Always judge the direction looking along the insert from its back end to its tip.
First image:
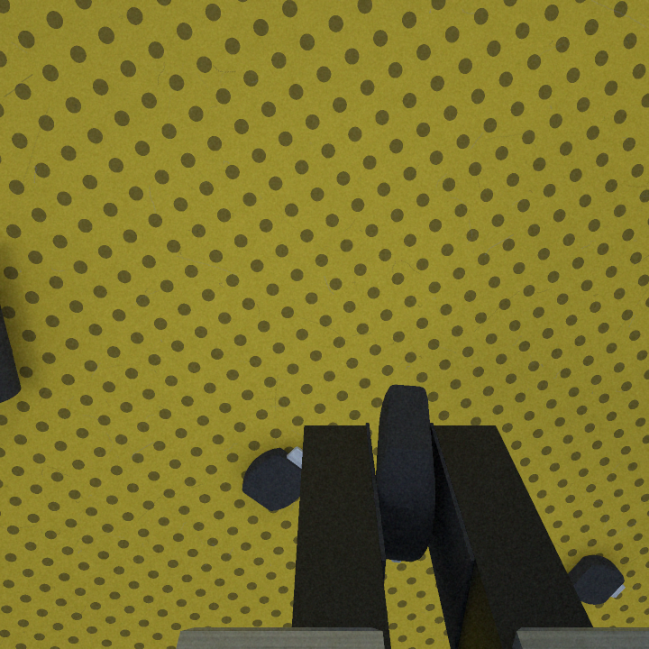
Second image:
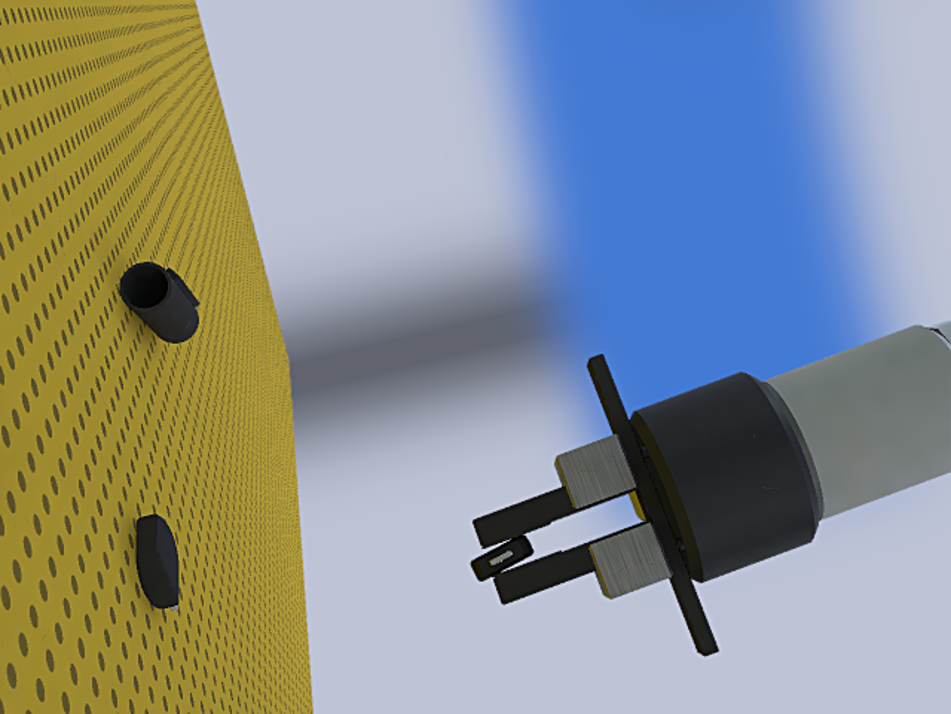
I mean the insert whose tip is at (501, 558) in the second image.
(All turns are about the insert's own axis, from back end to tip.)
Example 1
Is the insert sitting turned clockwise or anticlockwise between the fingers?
Clockwise

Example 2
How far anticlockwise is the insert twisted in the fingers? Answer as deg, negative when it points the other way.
-8
